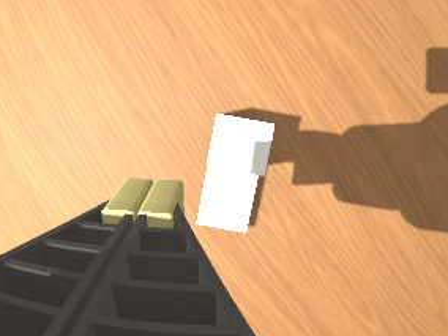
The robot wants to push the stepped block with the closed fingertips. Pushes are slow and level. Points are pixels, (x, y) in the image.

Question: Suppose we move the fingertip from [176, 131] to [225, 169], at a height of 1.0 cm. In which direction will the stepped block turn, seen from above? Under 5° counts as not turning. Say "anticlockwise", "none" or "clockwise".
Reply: anticlockwise
